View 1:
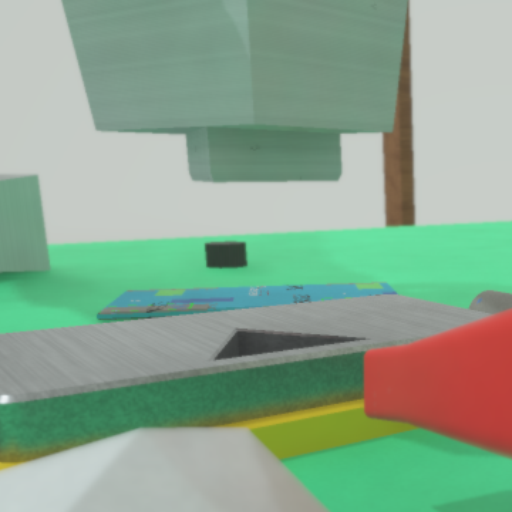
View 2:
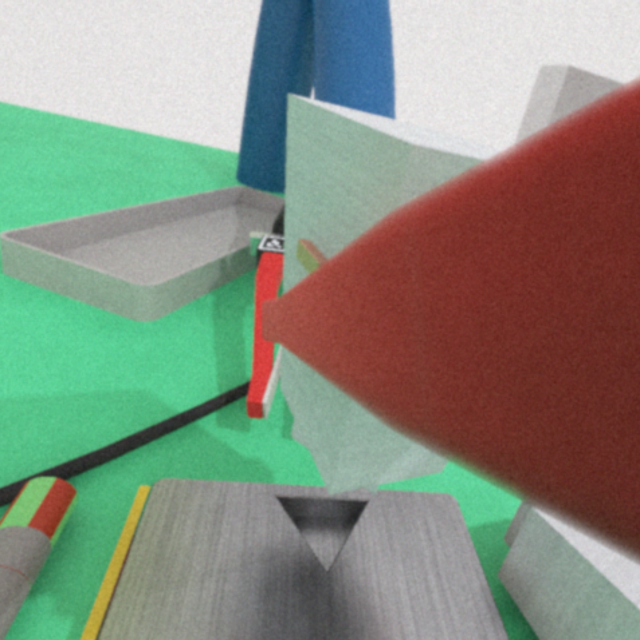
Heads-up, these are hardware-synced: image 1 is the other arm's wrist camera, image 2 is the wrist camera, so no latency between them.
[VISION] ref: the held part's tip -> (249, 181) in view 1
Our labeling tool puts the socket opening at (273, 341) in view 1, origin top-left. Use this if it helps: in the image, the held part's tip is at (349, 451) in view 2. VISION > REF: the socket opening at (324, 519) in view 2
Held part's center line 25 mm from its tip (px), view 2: (370, 375)
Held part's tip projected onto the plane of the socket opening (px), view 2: (330, 524)
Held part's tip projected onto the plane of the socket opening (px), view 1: (261, 341)
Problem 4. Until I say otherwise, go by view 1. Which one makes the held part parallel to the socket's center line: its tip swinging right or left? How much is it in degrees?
0 degrees
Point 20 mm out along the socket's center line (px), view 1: (265, 229)
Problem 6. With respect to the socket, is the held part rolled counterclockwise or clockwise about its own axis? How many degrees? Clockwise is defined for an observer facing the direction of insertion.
17 degrees counterclockwise
